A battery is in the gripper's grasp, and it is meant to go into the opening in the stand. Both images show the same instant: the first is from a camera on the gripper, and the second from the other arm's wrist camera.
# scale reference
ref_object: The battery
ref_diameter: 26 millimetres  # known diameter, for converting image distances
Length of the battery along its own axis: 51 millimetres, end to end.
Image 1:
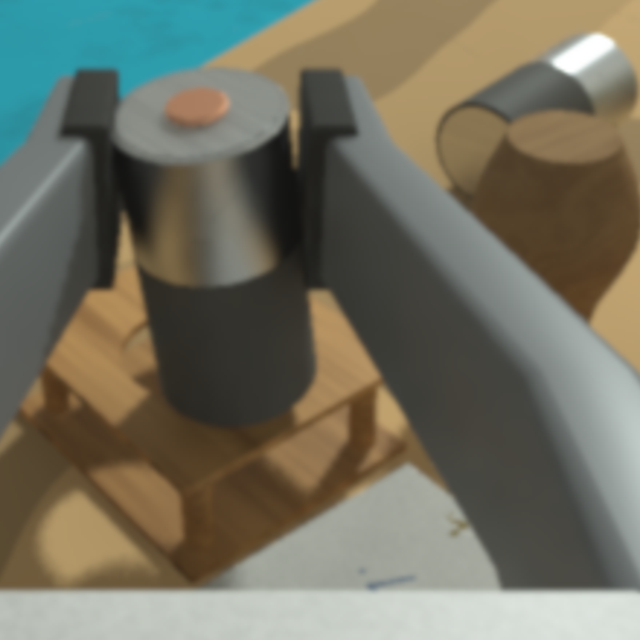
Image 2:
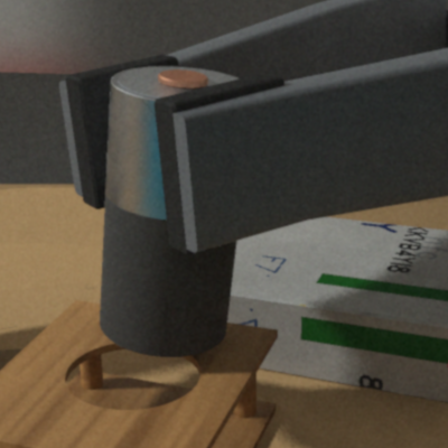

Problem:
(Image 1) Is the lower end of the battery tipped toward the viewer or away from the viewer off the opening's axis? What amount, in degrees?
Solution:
away, 4.3°
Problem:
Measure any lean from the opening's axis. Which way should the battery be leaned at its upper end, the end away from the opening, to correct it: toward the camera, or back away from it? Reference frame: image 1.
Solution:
Back away from it
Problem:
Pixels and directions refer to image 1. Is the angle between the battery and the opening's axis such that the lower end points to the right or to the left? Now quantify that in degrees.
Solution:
right, 4.6°
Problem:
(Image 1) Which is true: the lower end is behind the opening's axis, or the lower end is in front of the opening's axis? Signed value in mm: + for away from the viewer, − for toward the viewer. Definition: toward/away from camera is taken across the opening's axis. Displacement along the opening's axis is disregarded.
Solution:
-11.6
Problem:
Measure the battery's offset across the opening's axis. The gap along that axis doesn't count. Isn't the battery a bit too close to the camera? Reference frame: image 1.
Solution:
Yes
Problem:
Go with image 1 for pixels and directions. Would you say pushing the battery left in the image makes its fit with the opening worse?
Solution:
No
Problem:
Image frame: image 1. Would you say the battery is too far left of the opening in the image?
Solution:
No
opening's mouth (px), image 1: (196, 349)
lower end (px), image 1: (238, 371)
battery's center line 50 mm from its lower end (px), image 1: (197, 110)
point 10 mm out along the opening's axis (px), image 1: (192, 302)
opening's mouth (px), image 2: (132, 373)
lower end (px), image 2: (162, 325)
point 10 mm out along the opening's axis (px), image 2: (130, 327)
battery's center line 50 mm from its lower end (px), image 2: (182, 82)
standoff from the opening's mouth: 4.0 mm
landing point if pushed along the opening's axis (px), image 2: (163, 343)
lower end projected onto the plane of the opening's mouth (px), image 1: (239, 390)
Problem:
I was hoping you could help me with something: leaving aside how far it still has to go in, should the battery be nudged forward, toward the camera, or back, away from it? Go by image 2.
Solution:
forward
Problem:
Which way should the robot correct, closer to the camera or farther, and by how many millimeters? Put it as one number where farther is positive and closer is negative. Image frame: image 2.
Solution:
-11.8 mm
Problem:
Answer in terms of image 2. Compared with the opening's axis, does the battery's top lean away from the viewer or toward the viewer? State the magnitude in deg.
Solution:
toward, 1.8°
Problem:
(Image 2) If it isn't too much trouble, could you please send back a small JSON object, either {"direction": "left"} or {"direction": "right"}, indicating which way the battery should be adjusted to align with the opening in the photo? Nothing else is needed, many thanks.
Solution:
{"direction": "left"}
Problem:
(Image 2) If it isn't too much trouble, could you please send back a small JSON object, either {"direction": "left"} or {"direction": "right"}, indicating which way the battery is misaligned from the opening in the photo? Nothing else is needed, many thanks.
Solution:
{"direction": "right"}
